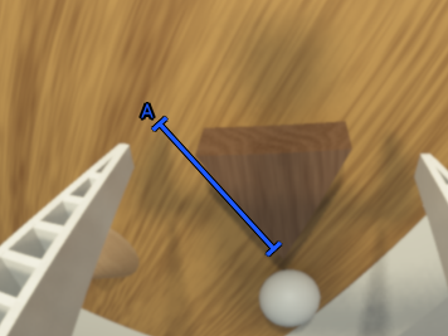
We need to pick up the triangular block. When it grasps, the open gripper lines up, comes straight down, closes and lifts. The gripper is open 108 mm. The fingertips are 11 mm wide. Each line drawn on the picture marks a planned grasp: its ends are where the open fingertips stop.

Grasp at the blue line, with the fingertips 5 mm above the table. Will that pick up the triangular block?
No
